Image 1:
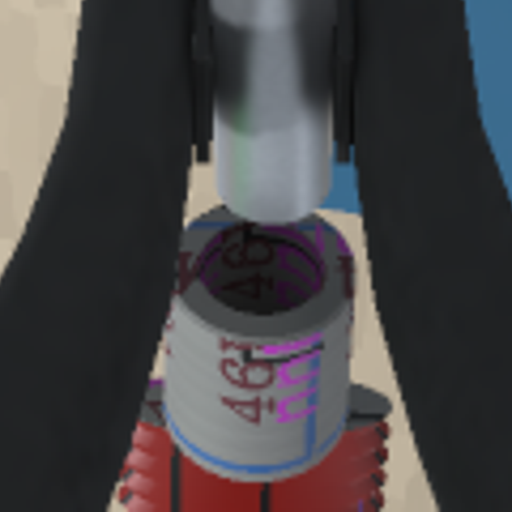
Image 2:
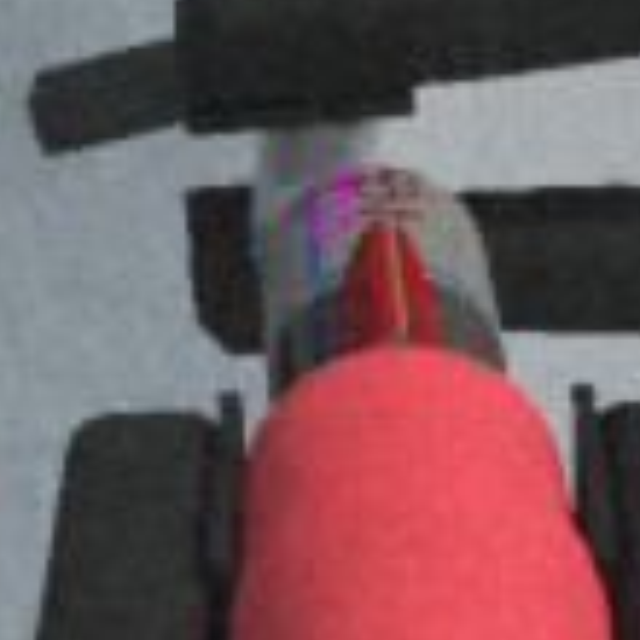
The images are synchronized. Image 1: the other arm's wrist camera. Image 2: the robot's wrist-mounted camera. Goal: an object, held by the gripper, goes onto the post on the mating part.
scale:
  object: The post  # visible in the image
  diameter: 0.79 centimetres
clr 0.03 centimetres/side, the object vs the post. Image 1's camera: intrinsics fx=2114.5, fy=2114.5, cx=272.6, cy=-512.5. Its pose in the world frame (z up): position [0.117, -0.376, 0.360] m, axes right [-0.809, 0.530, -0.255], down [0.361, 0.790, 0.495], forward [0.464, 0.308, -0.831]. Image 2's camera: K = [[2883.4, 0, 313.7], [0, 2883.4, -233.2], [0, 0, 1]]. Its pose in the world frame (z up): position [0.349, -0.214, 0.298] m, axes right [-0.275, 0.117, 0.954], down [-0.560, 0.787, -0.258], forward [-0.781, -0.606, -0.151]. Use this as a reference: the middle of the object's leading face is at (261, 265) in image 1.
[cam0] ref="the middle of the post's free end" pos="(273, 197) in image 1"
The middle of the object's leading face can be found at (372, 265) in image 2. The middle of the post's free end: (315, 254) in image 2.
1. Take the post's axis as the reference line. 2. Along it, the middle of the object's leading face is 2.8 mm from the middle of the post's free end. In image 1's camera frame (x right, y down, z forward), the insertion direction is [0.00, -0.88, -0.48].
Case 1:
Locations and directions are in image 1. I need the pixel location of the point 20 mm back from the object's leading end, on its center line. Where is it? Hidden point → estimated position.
(252, 475)
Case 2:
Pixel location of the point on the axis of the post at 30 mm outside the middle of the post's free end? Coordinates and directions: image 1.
(273, 486)
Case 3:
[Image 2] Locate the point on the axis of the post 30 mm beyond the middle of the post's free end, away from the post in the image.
(307, 567)
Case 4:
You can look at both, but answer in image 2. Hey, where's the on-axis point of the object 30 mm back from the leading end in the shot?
(410, 567)
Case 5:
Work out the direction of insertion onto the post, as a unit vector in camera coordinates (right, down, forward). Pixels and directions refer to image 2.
[0.01, -0.35, 0.94]
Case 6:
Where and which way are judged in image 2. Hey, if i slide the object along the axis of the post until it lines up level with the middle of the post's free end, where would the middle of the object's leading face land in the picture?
(372, 241)
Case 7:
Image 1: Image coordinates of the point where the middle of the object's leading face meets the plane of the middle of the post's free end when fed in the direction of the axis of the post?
(261, 236)
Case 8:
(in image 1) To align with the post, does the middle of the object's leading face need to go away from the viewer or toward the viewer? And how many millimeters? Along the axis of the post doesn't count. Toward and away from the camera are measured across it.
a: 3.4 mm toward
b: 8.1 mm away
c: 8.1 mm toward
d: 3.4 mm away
d
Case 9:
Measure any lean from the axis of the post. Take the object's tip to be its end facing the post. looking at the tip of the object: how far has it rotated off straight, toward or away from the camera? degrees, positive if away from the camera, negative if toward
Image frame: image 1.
+3°
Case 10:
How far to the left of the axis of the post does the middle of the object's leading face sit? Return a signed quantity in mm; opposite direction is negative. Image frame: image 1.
0.8
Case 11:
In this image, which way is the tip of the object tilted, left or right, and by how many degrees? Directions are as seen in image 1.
Right, 2 degrees
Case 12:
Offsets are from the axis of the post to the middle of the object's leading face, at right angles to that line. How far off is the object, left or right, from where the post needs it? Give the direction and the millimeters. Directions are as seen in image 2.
3.3 mm right
